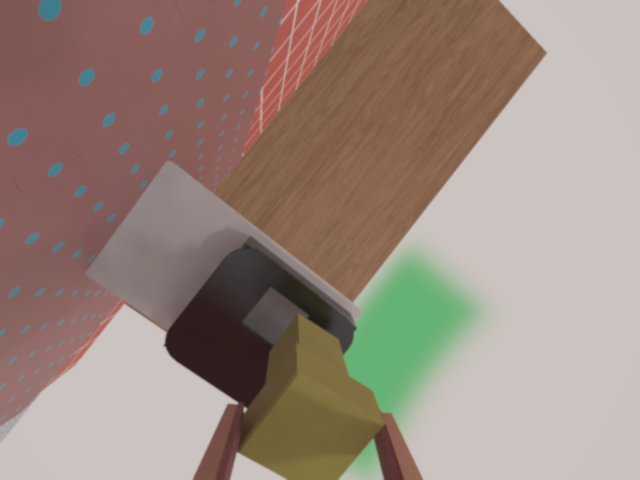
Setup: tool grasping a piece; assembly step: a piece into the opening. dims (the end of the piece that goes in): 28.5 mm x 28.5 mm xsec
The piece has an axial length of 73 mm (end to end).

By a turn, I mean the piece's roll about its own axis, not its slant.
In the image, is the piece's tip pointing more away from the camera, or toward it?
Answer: away
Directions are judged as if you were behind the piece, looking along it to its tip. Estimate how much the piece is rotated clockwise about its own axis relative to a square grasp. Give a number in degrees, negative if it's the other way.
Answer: 31.0
